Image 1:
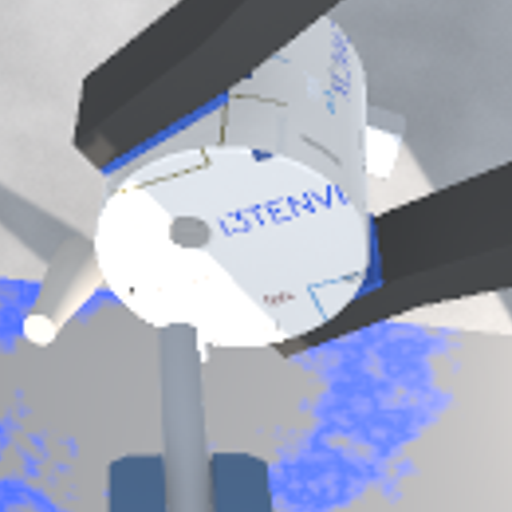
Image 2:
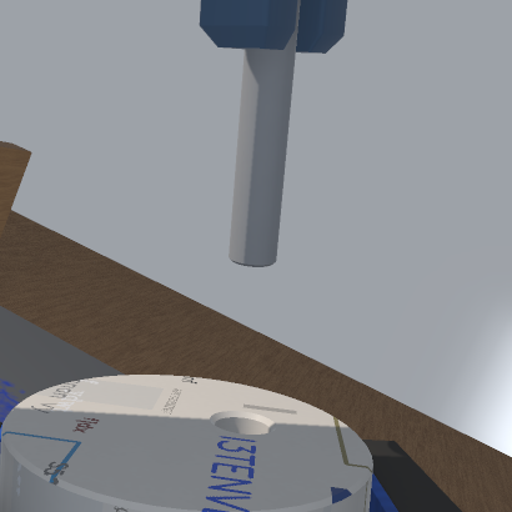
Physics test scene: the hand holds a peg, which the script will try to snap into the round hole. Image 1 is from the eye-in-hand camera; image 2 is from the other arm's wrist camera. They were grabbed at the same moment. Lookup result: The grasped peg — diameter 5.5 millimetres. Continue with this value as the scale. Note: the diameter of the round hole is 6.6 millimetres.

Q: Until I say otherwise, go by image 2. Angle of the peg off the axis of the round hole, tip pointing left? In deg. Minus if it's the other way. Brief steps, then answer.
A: Tip at x=252, y=261
20 mm back along its center line: x=267, y=84
If it were straight, that would be at x=266, y=85
The difference has a component of 0.9 px right
At about 9.14 px/mm, that's 0.9 / 9.14 = 0.1 mm
Its back end leans asin(0.1 / 20) = 0° that way
Answer: 0

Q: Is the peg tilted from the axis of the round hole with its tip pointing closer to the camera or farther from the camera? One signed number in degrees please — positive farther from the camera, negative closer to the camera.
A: 9

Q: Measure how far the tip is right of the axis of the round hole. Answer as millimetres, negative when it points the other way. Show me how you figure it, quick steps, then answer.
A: Tip at x=252, y=261, round hole at x=242, y=422
Gap along the axis ≈ 19.1 mm
Pushed straight in, it lands at x=239, y=422
Its miss has a component of 3.6 px left
Scale that way ≈ 8.65 px/mm
Offset = 3.6 / 8.65 = 0.4 mm
Answer: -0.4

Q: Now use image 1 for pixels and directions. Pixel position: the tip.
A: x=178, y=333

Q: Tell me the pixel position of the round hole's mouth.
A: x=188, y=235

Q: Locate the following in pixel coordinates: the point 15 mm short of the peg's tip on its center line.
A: x=183, y=417

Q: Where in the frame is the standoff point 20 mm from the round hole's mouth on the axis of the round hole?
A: x=174, y=337

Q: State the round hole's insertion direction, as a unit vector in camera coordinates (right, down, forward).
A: [0.11, -0.76, 0.64]

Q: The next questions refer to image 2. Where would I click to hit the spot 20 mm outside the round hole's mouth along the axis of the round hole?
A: x=256, y=253

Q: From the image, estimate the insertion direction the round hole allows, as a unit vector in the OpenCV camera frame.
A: [-0.07, 1.00, 0.07]

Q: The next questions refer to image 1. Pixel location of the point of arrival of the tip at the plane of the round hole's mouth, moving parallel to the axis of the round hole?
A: x=191, y=236

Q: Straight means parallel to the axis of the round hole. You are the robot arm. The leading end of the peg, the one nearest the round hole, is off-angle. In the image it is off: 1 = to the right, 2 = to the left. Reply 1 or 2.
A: 2

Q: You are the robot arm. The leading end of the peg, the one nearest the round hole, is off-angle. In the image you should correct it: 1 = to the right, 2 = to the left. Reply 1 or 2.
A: 1
